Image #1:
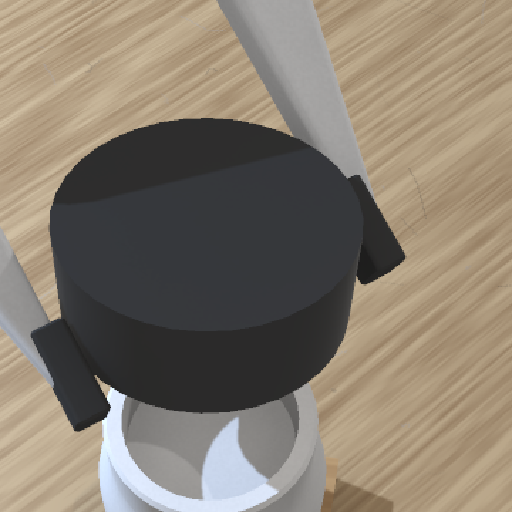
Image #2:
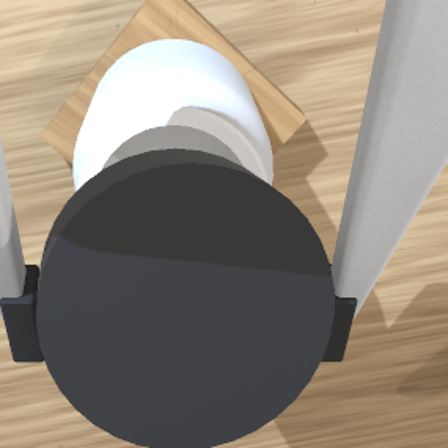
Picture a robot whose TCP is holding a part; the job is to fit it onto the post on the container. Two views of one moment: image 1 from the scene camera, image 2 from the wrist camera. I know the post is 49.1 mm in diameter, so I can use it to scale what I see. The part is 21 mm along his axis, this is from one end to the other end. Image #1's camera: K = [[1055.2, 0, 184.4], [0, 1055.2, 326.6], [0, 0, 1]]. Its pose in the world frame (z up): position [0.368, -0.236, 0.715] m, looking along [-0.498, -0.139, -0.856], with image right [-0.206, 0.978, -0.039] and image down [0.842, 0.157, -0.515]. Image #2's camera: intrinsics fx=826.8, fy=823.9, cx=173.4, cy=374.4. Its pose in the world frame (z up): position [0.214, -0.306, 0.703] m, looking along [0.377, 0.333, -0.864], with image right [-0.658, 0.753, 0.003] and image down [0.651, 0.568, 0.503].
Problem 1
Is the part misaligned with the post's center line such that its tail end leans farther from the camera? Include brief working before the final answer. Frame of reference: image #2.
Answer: Leading end at [173, 284]
20 mm back along its center line: [187, 314]
If it were straight, that would be at [174, 329]
The difference has a component of 14.3 px closer to the camera
At about 4.96 px/mm, that's 14.3 / 4.96 = 2.9 mm
Its tail end leans asin(2.9 / 20) = 8° that way, so its leading end points farther from the camera
Answer: no
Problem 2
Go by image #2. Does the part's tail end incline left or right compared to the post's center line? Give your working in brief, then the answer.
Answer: Leading end at [173, 284]
20 mm back along its center line: [187, 314]
If it were straight, that would be at [174, 329]
The difference has a component of 13.4 px right
At about 5.55 px/mm, that's 13.4 / 5.55 = 2.4 mm
Its tail end leans asin(2.4 / 20) = 7° that way, so its leading end points left
Answer: right
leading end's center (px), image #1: [204, 299]
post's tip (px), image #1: [209, 416]
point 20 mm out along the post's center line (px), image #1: [208, 374]
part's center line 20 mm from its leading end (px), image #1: [205, 219]
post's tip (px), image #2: [173, 205]
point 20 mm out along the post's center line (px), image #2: [173, 233]
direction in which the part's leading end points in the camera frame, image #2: [-0.12, -0.37, 0.92]
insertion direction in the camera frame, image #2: [0.00, -0.50, 0.86]
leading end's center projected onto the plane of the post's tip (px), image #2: [173, 205]
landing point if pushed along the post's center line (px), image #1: [209, 416]
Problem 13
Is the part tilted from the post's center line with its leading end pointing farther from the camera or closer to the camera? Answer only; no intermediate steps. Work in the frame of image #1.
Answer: closer
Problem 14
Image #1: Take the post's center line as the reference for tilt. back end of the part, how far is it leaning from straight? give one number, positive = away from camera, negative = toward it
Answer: +11°
